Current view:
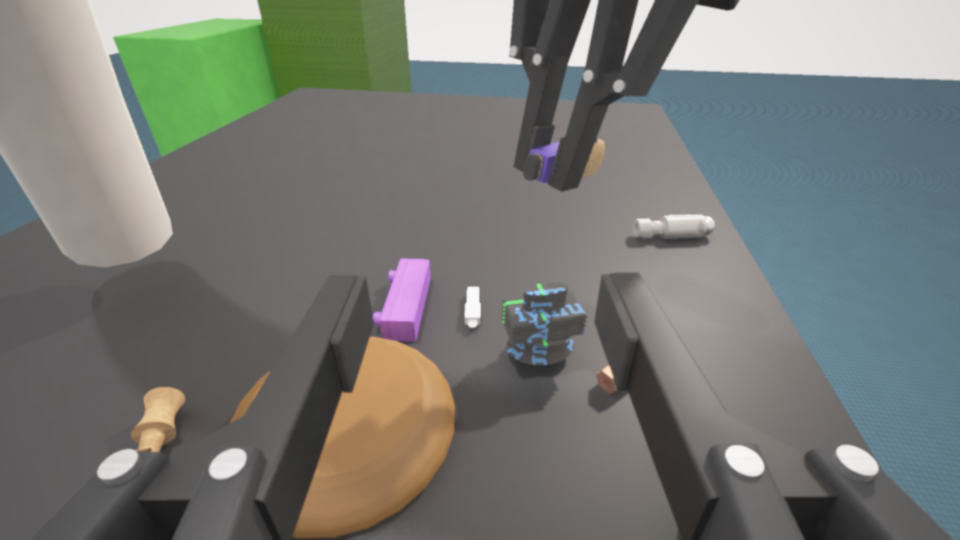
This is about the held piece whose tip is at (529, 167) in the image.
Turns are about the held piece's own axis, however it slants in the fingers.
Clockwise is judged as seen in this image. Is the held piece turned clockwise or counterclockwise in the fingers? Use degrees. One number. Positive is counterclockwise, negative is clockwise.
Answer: 4.3
